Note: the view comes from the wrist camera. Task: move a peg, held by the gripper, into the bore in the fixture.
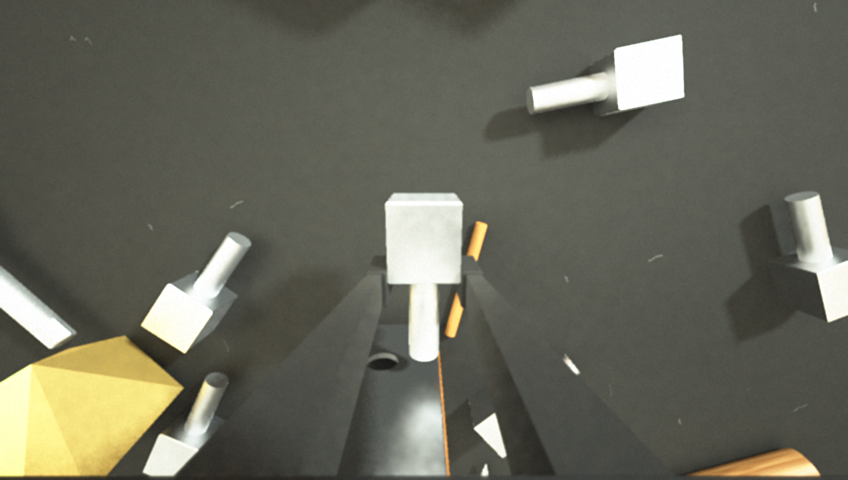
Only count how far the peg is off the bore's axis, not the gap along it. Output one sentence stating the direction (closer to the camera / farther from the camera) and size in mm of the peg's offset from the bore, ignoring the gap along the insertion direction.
The peg is 10.7 mm closer to the camera.
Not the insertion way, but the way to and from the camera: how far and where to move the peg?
10.7 mm farther from the camera
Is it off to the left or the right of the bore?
right
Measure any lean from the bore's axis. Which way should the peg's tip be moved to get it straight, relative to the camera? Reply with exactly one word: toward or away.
toward
